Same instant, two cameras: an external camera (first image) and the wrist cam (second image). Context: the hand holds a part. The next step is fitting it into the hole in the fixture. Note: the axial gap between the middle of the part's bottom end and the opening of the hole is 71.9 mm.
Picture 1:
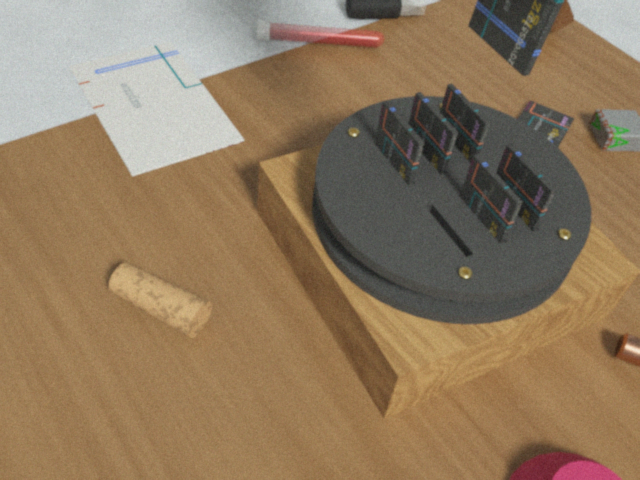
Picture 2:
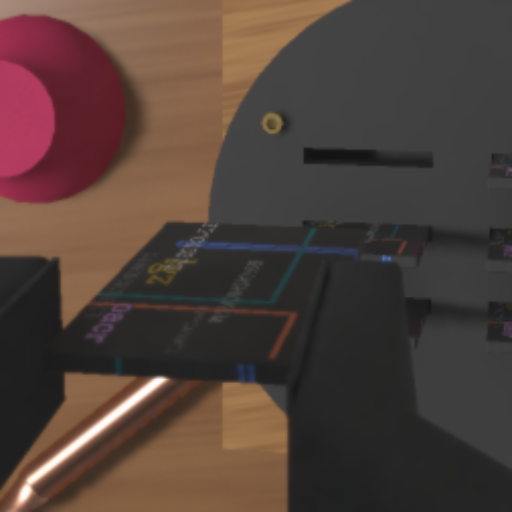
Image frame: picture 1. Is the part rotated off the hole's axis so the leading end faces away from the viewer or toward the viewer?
toward
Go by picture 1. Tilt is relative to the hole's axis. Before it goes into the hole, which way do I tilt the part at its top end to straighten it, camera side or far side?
Camera side
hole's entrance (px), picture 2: (367, 157)
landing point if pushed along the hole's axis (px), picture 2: (368, 135)
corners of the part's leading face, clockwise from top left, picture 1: (467, 26), (473, 25), (529, 75), (522, 76)
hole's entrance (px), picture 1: (448, 229)
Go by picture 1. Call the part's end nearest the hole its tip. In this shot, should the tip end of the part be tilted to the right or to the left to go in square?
It should be tilted to the right.
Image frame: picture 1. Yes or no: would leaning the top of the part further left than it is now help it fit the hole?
yes
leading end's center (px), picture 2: (266, 233)
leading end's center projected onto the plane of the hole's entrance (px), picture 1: (437, 232)
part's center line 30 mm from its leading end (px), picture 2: (179, 358)
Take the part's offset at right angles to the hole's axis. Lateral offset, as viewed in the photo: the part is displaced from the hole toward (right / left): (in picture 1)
Left
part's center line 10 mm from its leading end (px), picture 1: (511, 15)
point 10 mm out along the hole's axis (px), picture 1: (455, 209)
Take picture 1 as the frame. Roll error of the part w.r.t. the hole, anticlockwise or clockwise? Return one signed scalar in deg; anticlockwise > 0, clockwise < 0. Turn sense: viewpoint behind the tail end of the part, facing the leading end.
0
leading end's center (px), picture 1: (497, 50)
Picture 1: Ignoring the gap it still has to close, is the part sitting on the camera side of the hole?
Yes
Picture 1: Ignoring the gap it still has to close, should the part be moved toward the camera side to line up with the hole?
No
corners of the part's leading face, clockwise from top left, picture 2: (168, 220), (365, 229), (365, 245), (169, 237)
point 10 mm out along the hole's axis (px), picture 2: (357, 168)
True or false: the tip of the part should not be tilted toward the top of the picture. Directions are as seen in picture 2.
True
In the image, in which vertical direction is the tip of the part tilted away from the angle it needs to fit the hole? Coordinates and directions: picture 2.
Up
